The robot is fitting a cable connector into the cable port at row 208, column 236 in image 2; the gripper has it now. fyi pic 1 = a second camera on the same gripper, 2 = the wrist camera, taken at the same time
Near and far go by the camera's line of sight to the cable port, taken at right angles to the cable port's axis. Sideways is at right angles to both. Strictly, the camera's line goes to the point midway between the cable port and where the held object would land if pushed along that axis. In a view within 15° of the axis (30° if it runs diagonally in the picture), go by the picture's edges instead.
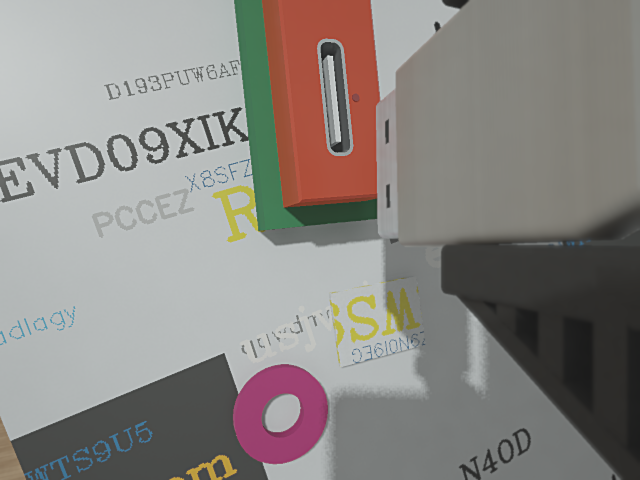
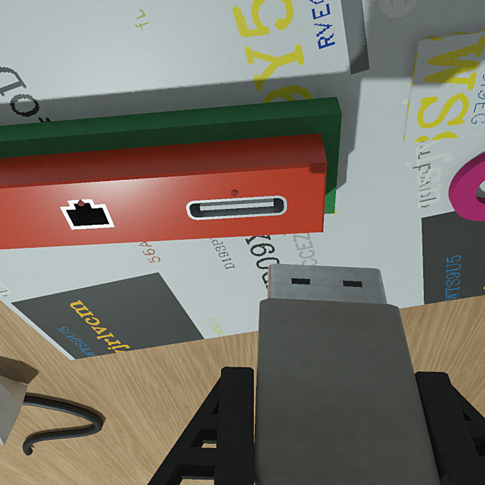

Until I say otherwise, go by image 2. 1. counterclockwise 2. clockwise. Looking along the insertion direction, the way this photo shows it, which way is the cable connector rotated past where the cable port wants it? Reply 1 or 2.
2

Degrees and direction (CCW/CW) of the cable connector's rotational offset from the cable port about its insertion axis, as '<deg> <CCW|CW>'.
6 CW

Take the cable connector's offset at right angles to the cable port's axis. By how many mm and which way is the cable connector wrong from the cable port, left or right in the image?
22.9 mm right

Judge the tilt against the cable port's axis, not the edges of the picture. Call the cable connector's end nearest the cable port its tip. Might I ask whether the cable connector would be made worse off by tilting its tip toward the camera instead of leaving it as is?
Yes

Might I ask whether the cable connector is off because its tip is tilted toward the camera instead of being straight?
Yes

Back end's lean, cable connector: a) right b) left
b
